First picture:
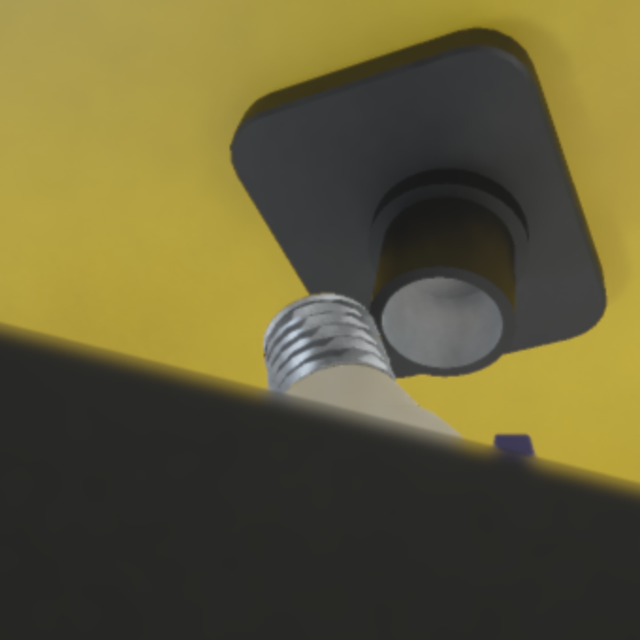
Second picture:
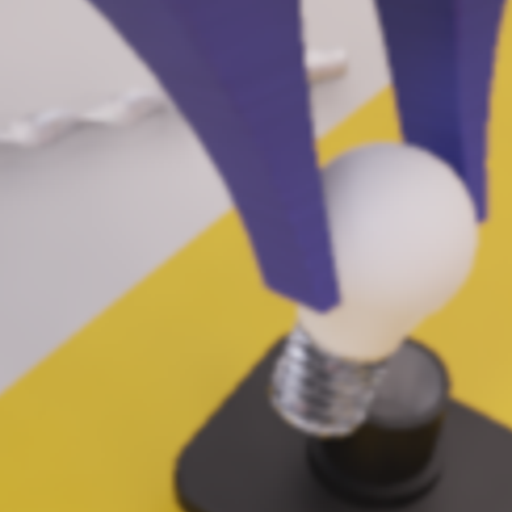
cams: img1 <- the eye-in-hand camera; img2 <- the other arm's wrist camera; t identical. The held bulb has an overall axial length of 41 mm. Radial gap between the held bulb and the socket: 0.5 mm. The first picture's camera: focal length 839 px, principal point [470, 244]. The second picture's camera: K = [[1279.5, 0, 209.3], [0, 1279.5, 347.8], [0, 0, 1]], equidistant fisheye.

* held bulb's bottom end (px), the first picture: [319, 336]
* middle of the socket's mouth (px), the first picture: [442, 324]
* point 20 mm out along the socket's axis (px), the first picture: [431, 452]
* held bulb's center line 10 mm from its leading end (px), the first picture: [333, 391]
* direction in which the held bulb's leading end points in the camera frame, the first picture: [-0.30, -0.52, 0.80]
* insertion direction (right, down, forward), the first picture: [0.03, -0.60, 0.80]
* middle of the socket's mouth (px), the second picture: [392, 378]
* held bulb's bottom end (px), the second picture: [315, 405]
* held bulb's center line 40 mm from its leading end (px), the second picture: [412, 163]
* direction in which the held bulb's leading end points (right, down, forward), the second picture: [-0.27, 0.79, 0.56]
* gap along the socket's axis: 3.5 mm
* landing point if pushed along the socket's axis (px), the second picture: [312, 420]
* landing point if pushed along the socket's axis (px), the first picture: [324, 317]

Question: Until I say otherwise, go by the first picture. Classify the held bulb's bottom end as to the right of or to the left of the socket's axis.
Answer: left

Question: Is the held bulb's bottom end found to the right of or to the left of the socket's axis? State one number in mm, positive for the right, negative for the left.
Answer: -14.6

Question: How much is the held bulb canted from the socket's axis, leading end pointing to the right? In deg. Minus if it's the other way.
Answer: -18

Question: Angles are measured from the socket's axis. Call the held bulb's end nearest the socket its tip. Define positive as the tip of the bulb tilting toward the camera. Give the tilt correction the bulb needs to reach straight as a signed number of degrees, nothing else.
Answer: 7

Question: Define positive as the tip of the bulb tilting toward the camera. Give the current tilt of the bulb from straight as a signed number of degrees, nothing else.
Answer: -7

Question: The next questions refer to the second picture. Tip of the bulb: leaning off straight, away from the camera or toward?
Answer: Toward
